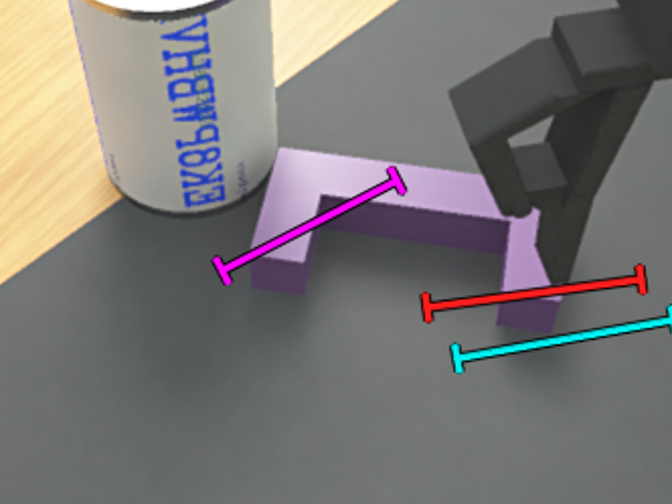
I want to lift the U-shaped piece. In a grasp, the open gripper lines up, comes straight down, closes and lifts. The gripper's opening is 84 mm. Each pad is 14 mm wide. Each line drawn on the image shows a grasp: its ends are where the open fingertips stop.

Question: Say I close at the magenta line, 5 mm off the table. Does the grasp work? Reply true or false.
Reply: false
